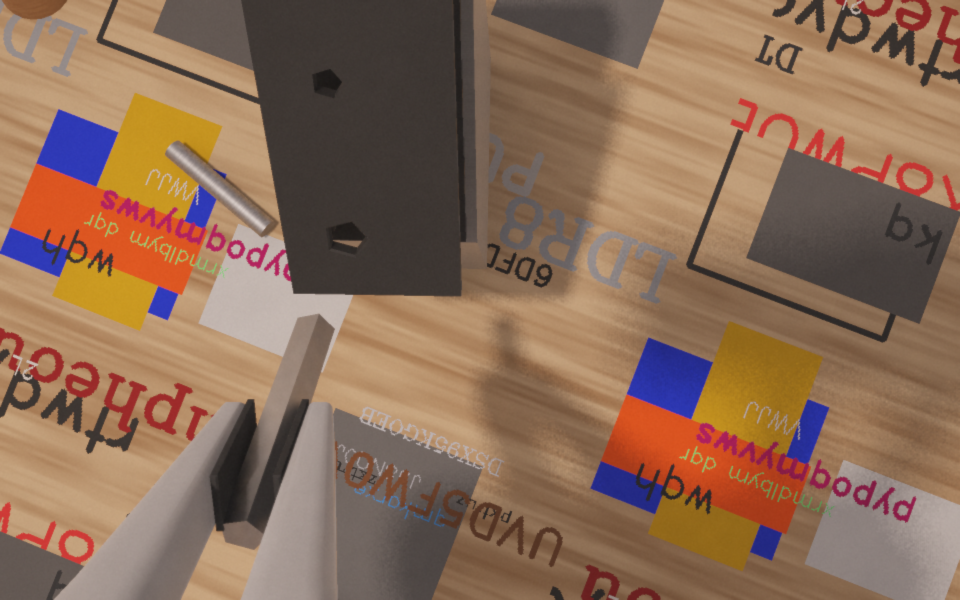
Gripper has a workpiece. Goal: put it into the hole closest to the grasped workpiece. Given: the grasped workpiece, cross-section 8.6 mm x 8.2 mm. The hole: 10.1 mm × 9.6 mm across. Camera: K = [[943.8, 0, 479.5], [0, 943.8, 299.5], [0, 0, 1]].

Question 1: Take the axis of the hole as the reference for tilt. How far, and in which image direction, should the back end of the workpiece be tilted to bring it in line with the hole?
3.0° to the right

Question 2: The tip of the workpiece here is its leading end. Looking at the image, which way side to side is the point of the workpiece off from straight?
Right

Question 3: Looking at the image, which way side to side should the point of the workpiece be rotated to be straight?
Left

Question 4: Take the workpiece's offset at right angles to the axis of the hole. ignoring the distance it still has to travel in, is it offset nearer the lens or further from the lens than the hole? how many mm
further from the lens, 3 mm

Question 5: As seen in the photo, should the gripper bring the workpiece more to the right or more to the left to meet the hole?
It should bring it more to the right.

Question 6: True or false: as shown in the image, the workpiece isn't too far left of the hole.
False

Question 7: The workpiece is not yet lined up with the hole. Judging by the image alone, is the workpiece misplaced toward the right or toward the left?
Toward the left
